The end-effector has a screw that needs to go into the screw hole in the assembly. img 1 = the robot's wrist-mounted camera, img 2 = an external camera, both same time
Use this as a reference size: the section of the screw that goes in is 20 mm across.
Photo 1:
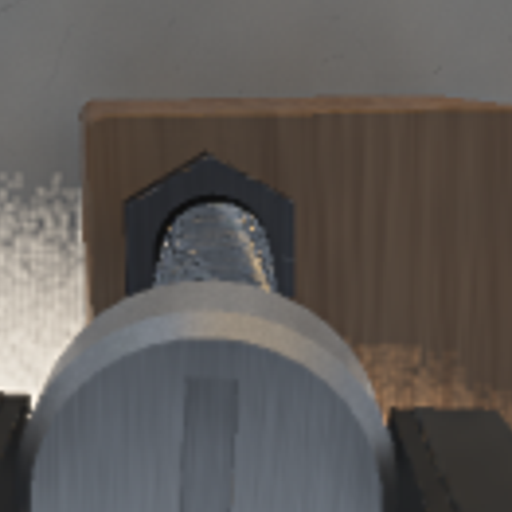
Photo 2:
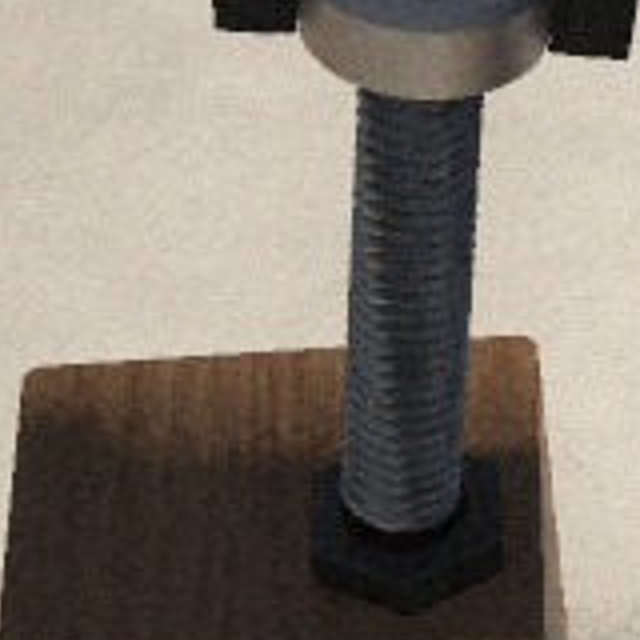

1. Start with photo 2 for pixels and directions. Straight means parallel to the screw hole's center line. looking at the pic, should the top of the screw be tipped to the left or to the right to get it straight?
left
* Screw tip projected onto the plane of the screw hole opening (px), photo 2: (401, 506)
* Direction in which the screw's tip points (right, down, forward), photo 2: [-0.09, 0.74, 0.67]
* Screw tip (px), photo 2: (400, 495)
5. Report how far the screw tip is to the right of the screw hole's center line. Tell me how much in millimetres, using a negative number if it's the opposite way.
-0.4
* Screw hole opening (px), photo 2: (404, 505)
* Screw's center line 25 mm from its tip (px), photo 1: (214, 288)
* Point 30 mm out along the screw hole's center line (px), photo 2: (385, 374)
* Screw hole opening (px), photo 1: (211, 251)
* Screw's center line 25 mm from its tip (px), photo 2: (406, 379)
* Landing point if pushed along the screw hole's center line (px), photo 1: (213, 251)
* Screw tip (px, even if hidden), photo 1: (215, 253)
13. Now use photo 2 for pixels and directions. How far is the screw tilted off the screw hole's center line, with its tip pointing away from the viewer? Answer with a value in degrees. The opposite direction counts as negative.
-3
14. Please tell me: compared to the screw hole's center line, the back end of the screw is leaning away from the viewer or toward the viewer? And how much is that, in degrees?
3° away
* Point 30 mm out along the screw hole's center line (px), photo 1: (235, 281)
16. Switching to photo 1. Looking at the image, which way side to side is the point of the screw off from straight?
Right
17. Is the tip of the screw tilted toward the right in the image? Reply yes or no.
yes
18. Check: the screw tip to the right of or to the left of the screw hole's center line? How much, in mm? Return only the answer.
0.4 mm right
